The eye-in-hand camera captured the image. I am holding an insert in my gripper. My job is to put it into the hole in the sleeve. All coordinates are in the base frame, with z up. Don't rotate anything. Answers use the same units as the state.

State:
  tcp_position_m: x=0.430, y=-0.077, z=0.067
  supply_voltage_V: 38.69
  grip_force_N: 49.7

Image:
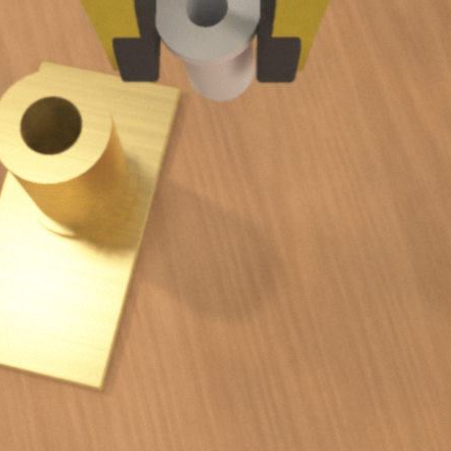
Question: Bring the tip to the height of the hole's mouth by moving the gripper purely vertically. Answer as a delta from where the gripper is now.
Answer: x=0.000, y=0.000, z=-0.023
